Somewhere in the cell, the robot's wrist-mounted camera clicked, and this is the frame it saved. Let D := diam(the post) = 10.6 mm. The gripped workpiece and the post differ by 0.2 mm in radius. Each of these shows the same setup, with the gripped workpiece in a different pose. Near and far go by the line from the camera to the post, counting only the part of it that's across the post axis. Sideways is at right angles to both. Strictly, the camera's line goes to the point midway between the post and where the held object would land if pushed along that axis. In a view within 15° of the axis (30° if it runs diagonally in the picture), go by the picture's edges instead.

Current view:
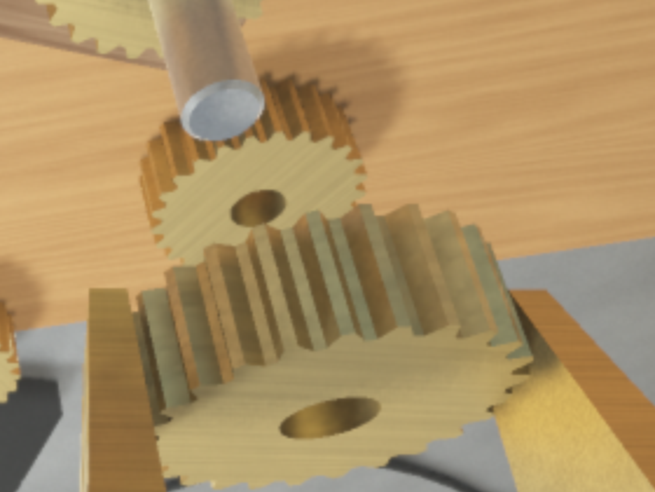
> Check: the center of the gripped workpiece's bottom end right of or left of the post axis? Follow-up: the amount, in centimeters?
Right, 0.17 cm
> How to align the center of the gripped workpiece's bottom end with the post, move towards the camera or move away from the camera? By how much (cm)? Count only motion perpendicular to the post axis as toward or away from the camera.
Towards, 0.09 cm
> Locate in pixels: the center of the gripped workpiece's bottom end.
[298, 308]
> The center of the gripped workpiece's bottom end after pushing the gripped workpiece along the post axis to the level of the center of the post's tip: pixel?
[238, 115]

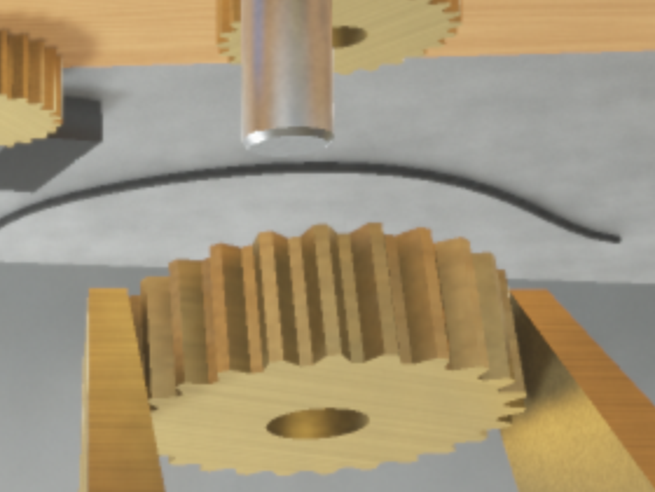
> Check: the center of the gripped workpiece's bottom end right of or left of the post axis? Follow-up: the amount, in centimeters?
Right, 0.16 cm
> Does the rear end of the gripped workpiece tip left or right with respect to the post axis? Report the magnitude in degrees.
Right, 4 deg
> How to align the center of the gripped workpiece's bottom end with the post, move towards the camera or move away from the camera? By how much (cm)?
Away, 0.48 cm
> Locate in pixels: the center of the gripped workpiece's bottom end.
[305, 309]
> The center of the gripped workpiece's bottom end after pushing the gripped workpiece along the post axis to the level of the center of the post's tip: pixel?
[302, 133]

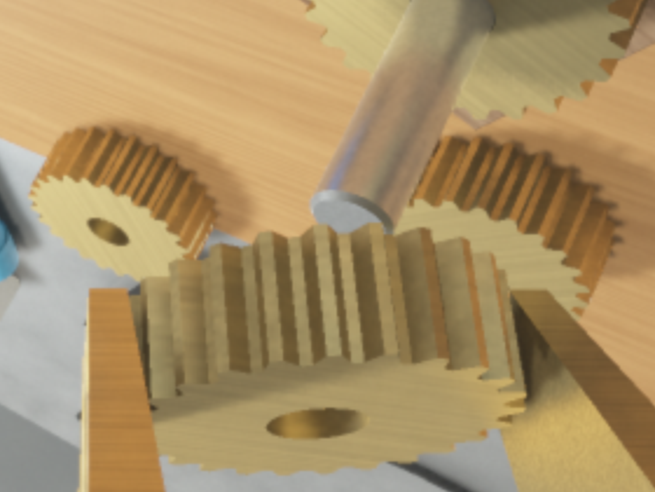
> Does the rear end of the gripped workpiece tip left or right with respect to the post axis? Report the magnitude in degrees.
Right, 28 deg
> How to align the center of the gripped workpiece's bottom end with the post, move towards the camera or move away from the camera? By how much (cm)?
Away, 0.55 cm
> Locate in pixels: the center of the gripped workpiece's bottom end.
[305, 309]
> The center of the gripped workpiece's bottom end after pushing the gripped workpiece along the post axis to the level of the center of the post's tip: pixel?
[358, 201]

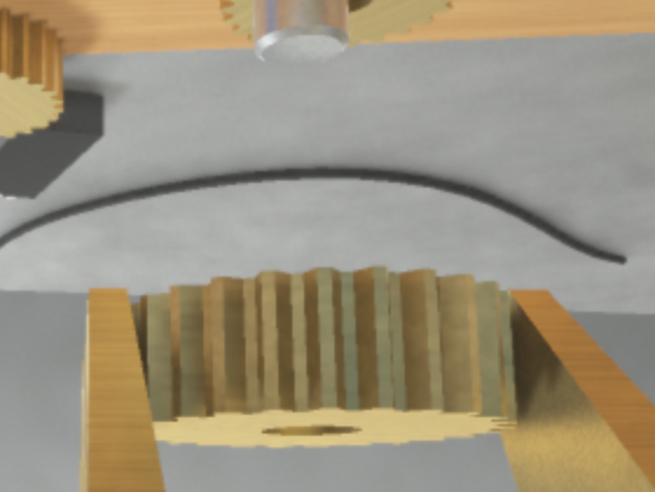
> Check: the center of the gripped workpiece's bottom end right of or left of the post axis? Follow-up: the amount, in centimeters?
Left, 0.05 cm
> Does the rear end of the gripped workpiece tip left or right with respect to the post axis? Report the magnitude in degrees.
0 deg
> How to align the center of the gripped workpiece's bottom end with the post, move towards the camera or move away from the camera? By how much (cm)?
Towards, 0.21 cm
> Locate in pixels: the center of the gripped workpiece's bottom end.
[306, 310]
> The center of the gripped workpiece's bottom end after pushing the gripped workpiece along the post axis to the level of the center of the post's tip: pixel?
[296, 59]

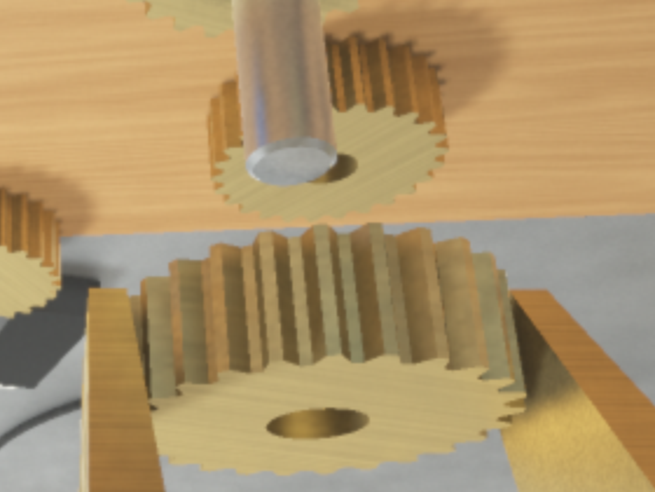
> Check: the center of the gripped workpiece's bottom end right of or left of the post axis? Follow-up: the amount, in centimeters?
0.00 cm
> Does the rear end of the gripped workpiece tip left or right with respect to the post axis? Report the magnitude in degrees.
0 deg
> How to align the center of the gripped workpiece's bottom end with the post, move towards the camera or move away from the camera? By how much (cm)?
0.00 cm
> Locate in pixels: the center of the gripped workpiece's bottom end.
[305, 309]
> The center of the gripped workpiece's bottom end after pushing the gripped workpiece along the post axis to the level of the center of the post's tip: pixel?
[291, 166]

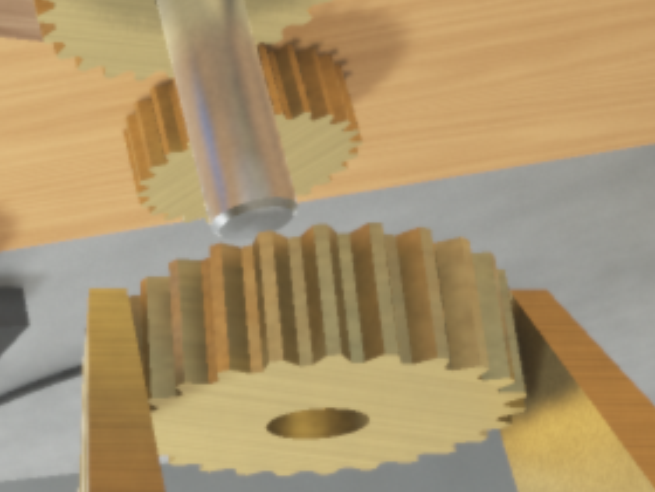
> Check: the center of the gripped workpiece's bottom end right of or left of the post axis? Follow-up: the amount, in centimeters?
Right, 0.31 cm
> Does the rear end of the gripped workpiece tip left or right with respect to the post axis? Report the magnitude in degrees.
Left, 8 deg
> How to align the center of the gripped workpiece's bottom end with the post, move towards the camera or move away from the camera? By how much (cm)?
Away, 0.41 cm
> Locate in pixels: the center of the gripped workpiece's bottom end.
[305, 309]
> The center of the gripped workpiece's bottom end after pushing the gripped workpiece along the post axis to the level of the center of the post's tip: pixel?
[278, 203]

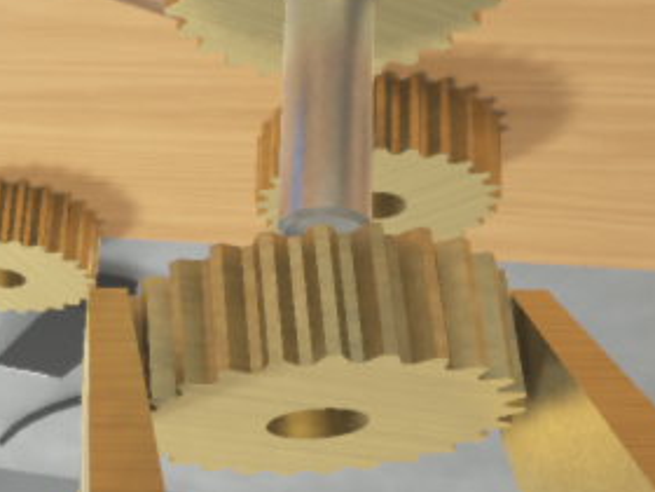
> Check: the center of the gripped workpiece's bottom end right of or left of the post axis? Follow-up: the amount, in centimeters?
Left, 0.17 cm
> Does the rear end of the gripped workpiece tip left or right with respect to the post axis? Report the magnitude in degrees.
Right, 7 deg
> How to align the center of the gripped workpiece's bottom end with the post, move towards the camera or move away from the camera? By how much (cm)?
Away, 0.09 cm
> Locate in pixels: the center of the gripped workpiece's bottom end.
[305, 309]
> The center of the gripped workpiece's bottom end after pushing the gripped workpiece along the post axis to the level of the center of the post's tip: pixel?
[308, 230]

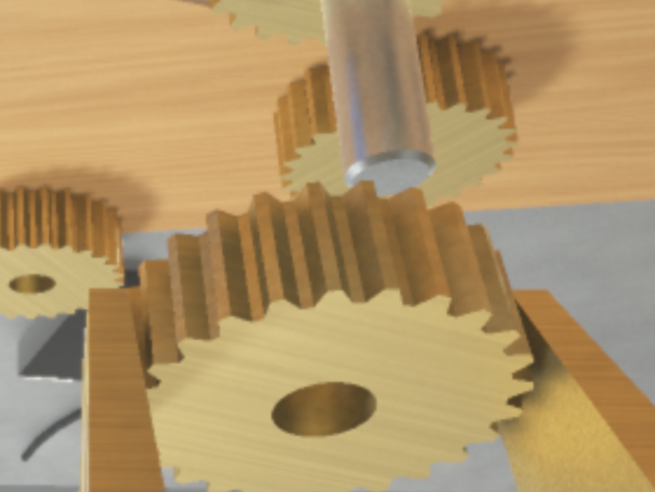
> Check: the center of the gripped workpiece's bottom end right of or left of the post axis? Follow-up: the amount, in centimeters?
Left, 1.12 cm
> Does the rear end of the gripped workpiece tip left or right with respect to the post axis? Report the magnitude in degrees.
Right, 3 deg
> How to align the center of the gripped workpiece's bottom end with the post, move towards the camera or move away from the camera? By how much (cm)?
Away, 0.74 cm
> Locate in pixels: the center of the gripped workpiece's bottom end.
[305, 308]
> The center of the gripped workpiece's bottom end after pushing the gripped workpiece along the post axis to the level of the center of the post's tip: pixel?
[289, 165]
